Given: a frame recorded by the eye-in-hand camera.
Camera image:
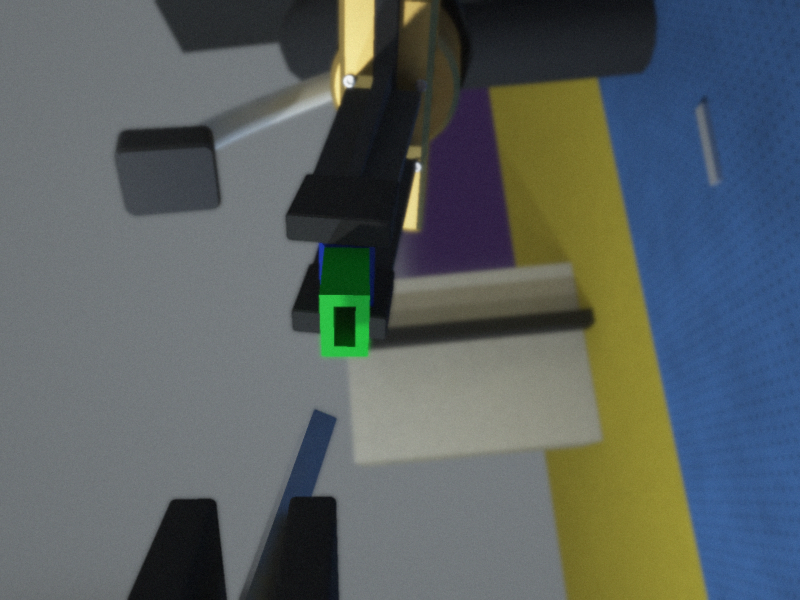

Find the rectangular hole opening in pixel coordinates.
[344, 327]
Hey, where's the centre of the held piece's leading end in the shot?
[317, 425]
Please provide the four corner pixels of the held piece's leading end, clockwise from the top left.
[314, 407], [337, 417], [321, 442], [299, 434]
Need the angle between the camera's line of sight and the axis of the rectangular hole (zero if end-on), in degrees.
37
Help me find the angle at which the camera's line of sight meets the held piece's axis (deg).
60
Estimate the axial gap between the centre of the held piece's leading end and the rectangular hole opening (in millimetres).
29.2
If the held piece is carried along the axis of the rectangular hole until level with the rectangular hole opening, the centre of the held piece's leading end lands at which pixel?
[325, 334]
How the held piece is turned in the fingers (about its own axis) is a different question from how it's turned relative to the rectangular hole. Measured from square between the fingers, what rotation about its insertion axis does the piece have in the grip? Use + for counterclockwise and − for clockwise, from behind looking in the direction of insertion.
-20°
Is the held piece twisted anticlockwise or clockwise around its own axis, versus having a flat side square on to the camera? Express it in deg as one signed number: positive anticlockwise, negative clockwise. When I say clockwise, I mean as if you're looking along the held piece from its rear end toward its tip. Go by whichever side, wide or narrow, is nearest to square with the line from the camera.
-7
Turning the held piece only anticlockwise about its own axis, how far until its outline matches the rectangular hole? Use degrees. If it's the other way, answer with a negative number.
20
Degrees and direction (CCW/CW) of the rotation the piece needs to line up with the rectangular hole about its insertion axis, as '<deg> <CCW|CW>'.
20 CCW
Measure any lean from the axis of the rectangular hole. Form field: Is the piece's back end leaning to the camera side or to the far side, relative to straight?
The back end leans 13° to the far side.
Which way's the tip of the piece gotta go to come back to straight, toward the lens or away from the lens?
Away
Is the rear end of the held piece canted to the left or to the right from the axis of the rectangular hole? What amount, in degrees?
13° left
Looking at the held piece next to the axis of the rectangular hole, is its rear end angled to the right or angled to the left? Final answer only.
Left
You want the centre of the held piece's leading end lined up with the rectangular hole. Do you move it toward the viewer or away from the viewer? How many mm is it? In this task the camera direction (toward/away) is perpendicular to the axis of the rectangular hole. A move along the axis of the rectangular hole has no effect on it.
2.6 mm toward
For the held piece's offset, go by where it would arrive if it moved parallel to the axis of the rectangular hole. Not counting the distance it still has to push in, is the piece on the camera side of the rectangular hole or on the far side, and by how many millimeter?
On the far side, 2.6 mm.
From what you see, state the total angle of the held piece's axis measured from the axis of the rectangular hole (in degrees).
18
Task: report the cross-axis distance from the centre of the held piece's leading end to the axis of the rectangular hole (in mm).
5.0
